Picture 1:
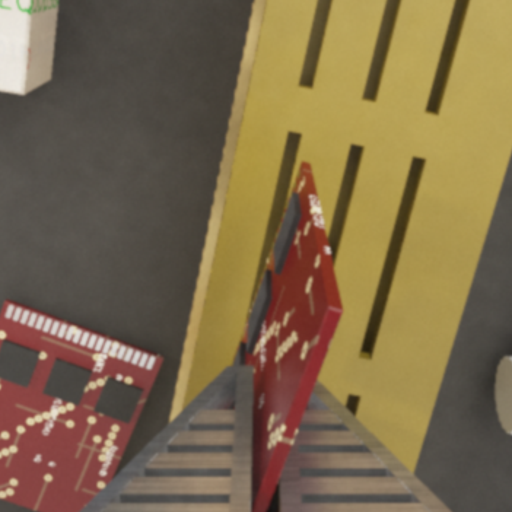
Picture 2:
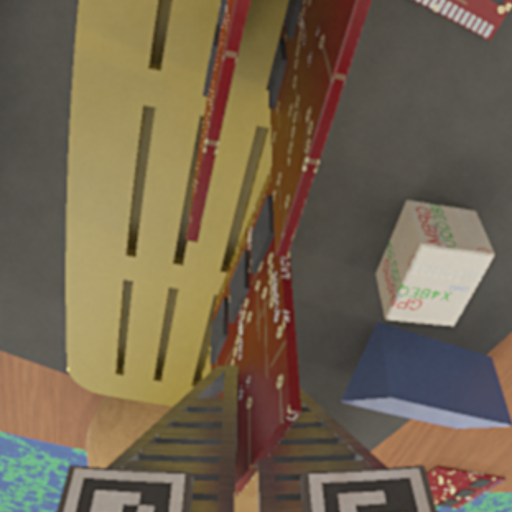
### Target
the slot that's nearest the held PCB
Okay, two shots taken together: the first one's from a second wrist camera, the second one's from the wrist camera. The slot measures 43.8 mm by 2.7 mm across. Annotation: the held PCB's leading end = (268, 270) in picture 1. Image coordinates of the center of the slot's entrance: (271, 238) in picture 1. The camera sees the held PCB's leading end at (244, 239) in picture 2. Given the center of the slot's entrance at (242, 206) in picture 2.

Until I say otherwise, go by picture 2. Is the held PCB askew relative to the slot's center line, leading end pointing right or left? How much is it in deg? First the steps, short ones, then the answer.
Leading end at (244, 239)
50 mm back along its center line: (243, 445)
If it were straight, that would be at (239, 445)
The difference has a component of 4.1 px right
At about 6.4 px/mm, that's 4.1 / 6.4 = 0.6 mm
Its rear end leans asin(0.6 / 50) = 1° that way, so its leading end points left
Answer: 1 degree left

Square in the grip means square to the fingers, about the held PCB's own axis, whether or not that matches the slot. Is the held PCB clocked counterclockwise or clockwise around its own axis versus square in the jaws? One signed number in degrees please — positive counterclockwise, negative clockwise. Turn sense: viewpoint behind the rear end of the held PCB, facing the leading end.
-18

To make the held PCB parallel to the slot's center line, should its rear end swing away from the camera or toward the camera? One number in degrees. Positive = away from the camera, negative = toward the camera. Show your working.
Leading end at (244, 239)
50 mm back along its center line: (243, 445)
If it were straight, that would be at (239, 445)
The difference has a component of 0.2 px toward the camera
At about 3.06 px/mm, that's 0.2 / 3.06 = 0.1 mm
Its rear end leans asin(0.1 / 50) = 0° that way
Answer: 0

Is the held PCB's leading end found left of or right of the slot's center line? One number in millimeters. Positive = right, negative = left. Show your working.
Leading end at (244, 239), slot at (242, 206)
Gap along the axis ≈ 13.0 mm
Pushed straight in, it lands at (245, 202)
Its miss has a component of 3.3 px right
Scale that way ≈ 4.31 px/mm
Offset = 3.3 / 4.31 = 0.8 mm
Answer: +0.8

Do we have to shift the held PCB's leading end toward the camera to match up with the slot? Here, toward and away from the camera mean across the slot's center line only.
no

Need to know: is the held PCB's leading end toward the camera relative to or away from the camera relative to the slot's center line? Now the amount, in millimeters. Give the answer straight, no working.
1.2 mm toward

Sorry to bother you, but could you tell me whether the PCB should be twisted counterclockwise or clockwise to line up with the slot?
Counterclockwise

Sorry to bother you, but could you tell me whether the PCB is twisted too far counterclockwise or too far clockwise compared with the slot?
Clockwise

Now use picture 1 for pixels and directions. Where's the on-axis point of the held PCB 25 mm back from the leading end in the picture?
(268, 338)

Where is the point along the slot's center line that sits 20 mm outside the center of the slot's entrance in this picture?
(273, 280)

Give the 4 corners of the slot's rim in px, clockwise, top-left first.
(288, 130), (302, 133), (255, 338), (242, 336)

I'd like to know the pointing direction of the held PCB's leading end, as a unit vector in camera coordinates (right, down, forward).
[0.00, -0.26, 0.96]

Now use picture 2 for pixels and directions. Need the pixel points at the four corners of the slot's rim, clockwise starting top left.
(256, 125), (269, 127), (230, 273), (219, 271)

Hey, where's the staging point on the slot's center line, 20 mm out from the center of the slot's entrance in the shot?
(240, 265)

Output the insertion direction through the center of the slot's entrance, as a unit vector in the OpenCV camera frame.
[0.01, -0.61, 0.79]

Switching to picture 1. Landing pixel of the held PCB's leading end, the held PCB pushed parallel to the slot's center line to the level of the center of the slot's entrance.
(267, 244)
